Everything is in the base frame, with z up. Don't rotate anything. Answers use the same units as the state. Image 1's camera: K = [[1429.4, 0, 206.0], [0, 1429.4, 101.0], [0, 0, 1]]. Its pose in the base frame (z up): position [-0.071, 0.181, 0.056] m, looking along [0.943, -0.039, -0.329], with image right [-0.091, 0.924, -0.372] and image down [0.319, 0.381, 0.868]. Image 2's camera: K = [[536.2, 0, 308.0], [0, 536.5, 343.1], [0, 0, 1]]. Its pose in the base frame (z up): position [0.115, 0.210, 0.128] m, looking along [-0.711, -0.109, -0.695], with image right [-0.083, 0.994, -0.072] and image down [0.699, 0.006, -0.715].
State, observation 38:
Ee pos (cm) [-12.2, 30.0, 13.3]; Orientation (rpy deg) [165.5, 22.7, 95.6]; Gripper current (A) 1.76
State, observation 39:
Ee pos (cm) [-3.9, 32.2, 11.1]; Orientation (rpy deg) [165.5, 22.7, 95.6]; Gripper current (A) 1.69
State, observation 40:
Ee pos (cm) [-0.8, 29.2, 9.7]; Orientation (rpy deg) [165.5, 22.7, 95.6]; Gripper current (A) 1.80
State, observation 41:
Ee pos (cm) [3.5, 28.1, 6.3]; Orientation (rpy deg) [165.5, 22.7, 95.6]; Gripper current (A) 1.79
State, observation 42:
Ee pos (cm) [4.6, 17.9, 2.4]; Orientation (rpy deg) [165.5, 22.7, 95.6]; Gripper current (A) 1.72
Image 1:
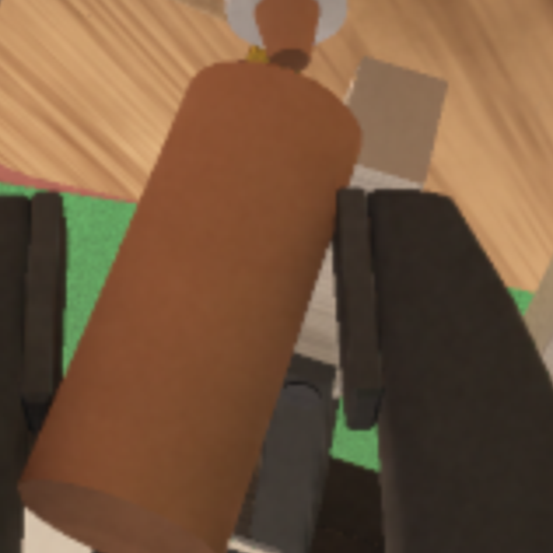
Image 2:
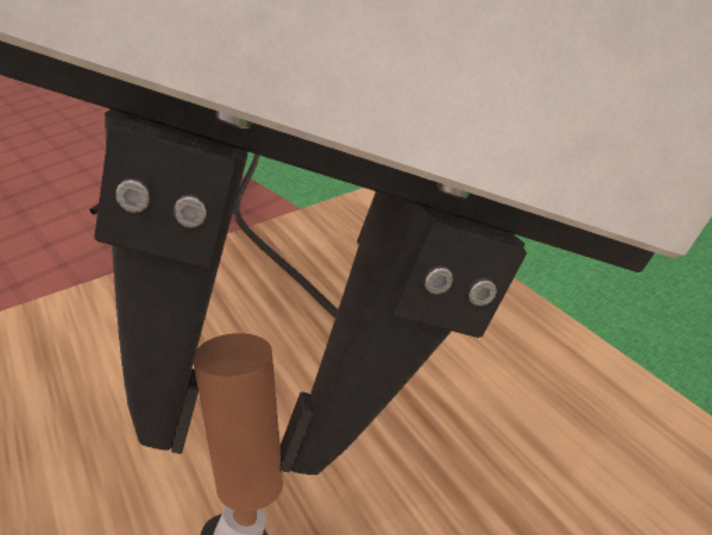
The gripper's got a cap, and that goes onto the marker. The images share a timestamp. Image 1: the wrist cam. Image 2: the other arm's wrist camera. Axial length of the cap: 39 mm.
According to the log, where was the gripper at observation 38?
[-12.2, 30.0, 13.3]

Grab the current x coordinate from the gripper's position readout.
4.6 cm

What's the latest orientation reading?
[165.5, 22.7, 95.6]
